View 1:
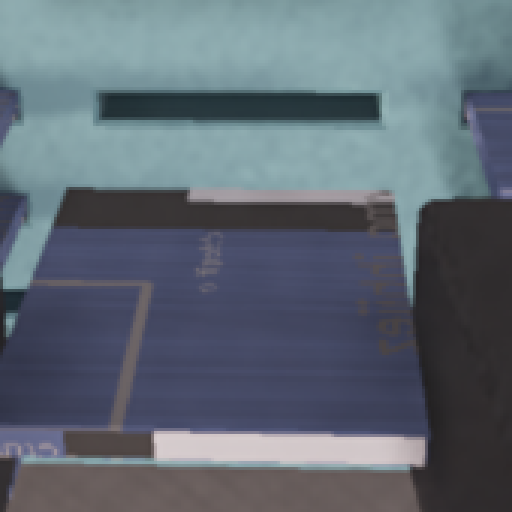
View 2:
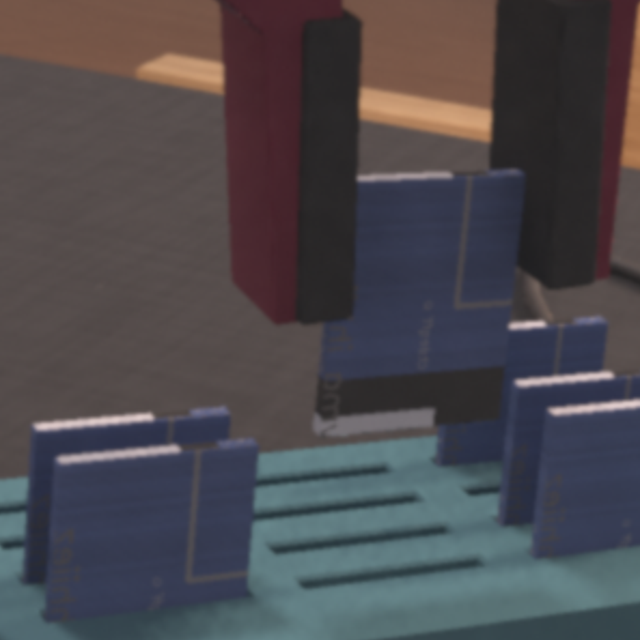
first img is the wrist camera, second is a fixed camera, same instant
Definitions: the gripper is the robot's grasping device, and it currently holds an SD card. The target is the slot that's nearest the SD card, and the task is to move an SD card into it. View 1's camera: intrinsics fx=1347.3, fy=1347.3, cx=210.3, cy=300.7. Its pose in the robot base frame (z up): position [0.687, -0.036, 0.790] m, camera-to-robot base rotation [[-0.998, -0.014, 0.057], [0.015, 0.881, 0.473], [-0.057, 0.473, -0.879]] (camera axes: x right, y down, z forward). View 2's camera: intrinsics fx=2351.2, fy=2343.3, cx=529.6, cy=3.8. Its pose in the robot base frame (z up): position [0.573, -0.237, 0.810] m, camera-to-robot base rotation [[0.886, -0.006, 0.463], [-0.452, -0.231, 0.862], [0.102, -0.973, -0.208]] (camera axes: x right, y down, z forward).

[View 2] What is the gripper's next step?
It's lined up and straight, so push it straight in.
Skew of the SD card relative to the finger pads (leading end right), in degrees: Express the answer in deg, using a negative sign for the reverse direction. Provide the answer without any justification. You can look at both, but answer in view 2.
-4
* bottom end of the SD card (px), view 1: x=228, y=200
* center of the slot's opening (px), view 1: x=239, y=108
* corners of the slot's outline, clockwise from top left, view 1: x=97, y=93, x=383, y=94, x=381, y=124, x=99, y=122
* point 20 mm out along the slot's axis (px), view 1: x=228, y=203
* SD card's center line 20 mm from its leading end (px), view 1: x=213, y=334
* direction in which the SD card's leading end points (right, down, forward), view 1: [0.06, -0.47, 0.88]
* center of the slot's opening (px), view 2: x=393, y=571
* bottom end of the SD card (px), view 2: x=407, y=425
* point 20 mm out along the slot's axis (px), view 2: x=408, y=420
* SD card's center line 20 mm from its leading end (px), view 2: x=423, y=270
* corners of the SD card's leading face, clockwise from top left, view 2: x=313, y=431, x=491, y=414, x=499, y=420, x=319, y=437
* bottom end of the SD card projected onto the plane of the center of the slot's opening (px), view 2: x=393, y=570
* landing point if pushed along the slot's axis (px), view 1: x=239, y=110
